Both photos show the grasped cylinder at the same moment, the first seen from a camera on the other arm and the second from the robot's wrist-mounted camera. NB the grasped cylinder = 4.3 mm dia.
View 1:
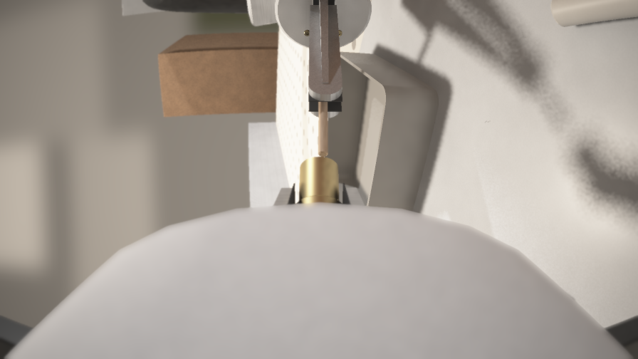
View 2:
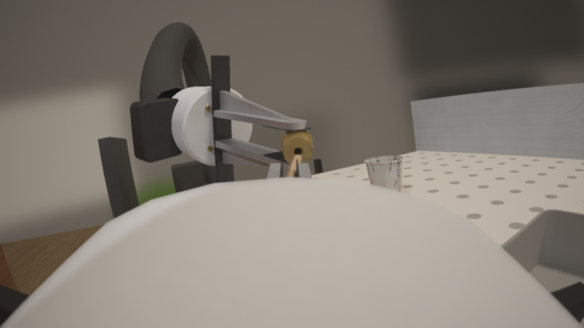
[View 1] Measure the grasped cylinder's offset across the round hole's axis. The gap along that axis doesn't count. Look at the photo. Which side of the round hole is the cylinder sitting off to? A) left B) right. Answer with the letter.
B
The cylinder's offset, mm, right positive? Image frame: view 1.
2 mm
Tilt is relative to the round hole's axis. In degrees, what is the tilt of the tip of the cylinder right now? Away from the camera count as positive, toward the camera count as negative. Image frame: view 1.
+7°
